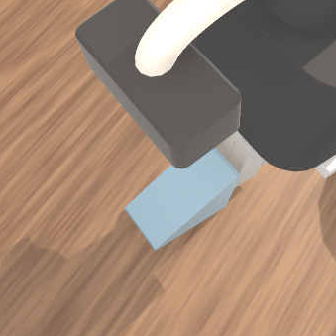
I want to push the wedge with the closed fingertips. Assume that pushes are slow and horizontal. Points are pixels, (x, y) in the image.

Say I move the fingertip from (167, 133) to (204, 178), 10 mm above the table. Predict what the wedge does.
It slides, and turns clockwise by about 30° (seen from above).
